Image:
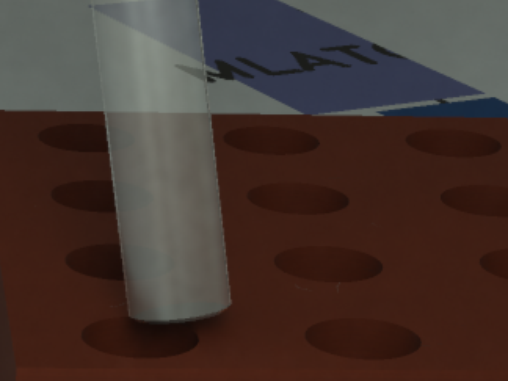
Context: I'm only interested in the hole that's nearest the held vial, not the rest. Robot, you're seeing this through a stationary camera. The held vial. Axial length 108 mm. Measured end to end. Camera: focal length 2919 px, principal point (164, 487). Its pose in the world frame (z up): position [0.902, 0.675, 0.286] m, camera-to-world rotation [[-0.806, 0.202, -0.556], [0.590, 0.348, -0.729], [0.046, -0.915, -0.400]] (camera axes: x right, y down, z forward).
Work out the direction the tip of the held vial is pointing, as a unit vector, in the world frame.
[-0.04, 0.21, -0.98]
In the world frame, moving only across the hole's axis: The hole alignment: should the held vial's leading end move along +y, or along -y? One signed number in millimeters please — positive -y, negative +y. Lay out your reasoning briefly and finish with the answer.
Move right ≈ -9.0 mm, along [-0.80, 0.60, 0.00]
Move farther from the camera ≈ -8.2 mm, along [-0.60, -0.80, 0.00]
y: -9.0 × 0.6 + -8.2 × -0.8 = 1.2 mm
Answer: -1.2
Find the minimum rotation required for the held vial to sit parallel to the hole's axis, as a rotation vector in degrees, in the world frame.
[-12, -2, 0]
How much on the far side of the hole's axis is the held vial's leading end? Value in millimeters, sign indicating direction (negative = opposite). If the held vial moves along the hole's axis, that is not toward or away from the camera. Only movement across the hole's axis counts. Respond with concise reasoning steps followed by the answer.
Tip at (180, 312), hole at (139, 337)
Gap along the axis ≈ 3.4 mm
Pushed straight in, it lands at (179, 326)
Its miss has a component of 12.5 px farther from the camera
Scale that way ≈ 1.53 px/mm
Offset = 12.5 / 1.53 = 8.2 mm
Answer: +8.2
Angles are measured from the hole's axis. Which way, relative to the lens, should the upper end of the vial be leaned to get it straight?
Toward the lens
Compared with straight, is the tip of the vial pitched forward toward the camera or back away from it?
The tip is pitched forward toward the camera.
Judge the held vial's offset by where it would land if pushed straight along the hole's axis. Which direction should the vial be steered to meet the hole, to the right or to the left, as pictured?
It should be steered to the left.
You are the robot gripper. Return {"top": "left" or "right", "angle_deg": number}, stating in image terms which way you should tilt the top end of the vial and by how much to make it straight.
{"top": "right", "angle_deg": 9}
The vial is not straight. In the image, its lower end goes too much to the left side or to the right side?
right
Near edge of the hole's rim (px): (138, 358)
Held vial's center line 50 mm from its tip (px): (155, 97)
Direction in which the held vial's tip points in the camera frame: [0.11, 0.96, 0.26]
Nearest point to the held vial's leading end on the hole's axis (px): (140, 323)
